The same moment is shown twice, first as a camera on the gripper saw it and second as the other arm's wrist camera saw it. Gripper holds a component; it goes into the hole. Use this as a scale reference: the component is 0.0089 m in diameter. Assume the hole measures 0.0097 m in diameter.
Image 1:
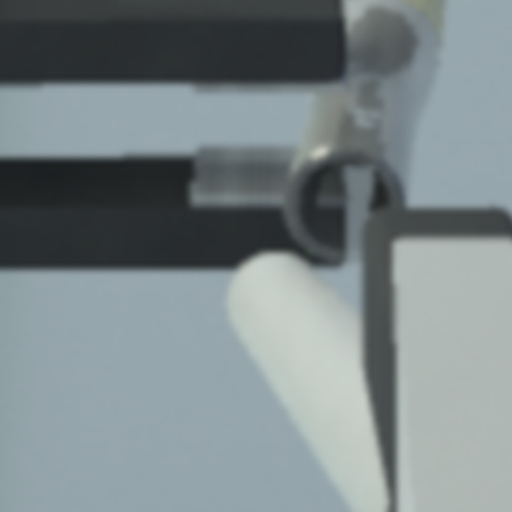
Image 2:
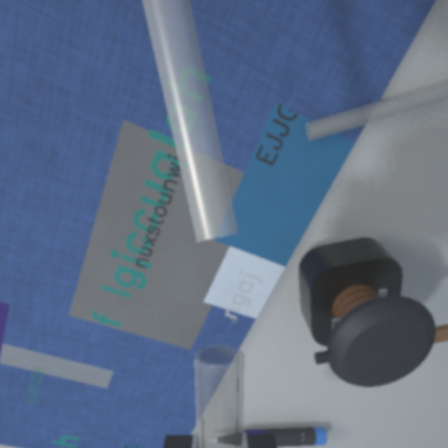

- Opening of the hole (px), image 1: x=344, y=206
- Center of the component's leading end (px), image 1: x=276, y=302
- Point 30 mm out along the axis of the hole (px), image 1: x=322, y=306
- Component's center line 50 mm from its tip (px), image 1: x=357, y=399
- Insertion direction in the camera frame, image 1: [0.12, -0.17, 0.98]
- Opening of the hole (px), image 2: x=219, y=354
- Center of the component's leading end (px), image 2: x=217, y=237
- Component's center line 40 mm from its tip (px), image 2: x=172, y=31
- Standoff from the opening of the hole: 0.0300 m
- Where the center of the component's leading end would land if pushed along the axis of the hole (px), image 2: x=218, y=362
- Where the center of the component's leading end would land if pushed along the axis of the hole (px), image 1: x=304, y=203

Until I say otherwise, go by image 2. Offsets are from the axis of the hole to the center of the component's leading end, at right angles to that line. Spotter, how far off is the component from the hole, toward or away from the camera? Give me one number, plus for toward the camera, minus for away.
+4.2 mm

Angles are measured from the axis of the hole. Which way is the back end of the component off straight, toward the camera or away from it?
Away from the camera, by 12°.

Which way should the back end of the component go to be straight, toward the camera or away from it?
Toward the camera, by 12°.

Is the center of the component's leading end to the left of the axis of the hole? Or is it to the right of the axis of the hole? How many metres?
Left, 0.0002 m

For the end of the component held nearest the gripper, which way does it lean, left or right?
left

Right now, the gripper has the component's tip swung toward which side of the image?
Right
